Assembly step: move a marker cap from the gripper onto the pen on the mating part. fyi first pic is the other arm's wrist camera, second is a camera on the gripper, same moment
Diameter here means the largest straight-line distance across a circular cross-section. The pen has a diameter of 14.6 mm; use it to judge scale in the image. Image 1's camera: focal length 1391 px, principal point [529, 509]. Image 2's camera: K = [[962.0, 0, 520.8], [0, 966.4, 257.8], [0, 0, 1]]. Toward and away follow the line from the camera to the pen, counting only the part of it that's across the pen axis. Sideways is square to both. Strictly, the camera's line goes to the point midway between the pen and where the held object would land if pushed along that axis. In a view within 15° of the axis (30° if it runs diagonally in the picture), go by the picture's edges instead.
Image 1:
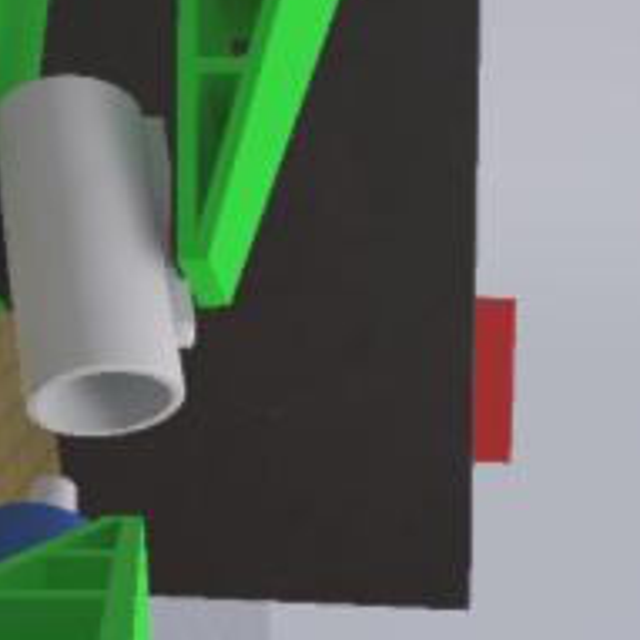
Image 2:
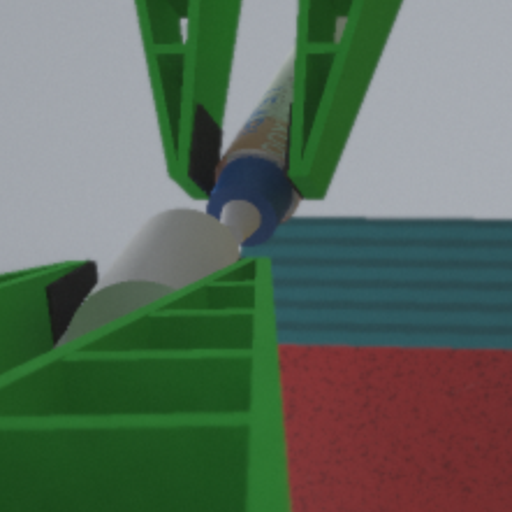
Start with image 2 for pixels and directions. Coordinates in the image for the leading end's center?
[185, 259]
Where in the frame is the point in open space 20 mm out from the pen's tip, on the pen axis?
[195, 300]
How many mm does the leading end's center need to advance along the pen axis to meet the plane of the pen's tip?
11 mm
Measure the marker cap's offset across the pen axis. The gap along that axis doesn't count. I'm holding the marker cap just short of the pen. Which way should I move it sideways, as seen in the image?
Right.
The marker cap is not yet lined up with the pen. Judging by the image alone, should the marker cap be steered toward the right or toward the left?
Toward the right
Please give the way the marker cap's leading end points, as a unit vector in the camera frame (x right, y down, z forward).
[-0.18, -0.28, 0.94]
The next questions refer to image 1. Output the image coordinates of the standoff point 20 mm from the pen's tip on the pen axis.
[88, 355]
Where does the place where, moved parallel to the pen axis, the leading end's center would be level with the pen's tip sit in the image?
[88, 476]
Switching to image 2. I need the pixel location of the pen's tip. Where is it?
[230, 236]
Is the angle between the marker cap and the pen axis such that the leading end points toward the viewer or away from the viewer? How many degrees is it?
20 deg away
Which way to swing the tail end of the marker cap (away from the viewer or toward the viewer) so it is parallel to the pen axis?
away
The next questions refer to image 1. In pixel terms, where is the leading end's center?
[105, 403]
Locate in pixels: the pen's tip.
[55, 486]
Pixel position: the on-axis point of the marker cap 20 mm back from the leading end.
[86, 256]
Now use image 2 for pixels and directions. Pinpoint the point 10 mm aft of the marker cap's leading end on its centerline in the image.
[176, 277]
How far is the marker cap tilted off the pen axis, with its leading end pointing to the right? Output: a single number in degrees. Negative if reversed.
-2
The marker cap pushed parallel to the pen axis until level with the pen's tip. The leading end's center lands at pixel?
[205, 227]
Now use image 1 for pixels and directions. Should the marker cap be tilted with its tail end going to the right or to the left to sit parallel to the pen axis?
right
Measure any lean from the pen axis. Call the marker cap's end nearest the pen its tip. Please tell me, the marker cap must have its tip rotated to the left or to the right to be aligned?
To the left.
